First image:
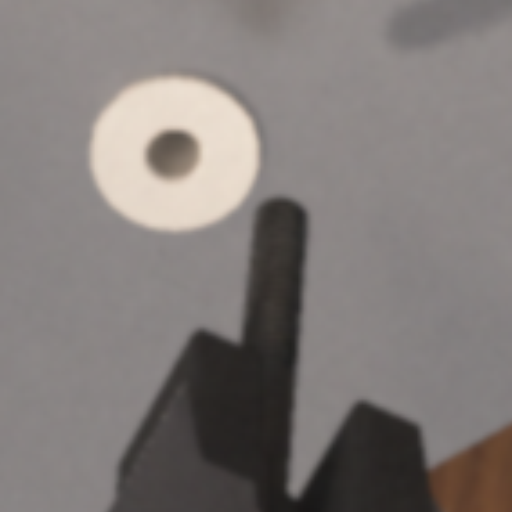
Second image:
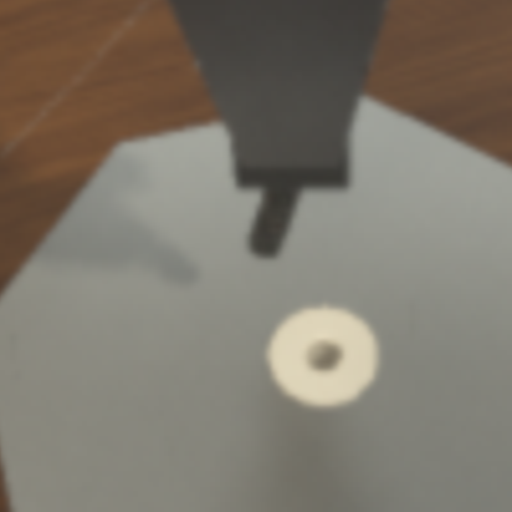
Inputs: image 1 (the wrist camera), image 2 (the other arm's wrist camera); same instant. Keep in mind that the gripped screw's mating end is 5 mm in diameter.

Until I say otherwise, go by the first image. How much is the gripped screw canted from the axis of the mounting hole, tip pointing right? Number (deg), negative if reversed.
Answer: 6.8
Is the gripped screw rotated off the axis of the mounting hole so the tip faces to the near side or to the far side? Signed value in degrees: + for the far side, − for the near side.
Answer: -11.2
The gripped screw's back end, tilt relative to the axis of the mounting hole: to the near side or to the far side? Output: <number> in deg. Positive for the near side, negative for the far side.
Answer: -11.2
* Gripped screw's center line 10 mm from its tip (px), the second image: (278, 204)
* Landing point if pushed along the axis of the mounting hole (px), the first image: (271, 112)
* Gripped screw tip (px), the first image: (281, 216)
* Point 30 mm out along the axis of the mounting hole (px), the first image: (174, 333)
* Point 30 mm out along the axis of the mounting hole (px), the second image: (323, 240)
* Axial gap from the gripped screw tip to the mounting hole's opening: 19 mm
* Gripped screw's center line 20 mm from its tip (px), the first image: (265, 390)
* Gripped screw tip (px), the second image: (264, 245)
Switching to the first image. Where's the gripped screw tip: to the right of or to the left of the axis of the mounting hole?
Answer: Right
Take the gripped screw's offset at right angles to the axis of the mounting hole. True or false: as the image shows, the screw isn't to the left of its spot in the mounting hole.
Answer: True
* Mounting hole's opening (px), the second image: (323, 354)
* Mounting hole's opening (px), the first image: (175, 155)
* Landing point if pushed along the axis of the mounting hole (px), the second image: (269, 317)
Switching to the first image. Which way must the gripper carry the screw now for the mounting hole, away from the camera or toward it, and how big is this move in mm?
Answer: Away from the camera, 4 mm.
